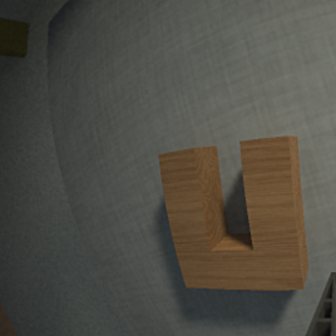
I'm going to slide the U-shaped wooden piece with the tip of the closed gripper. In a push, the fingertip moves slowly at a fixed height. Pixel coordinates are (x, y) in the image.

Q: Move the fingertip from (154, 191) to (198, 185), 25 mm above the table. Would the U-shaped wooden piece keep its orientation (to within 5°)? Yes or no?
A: No
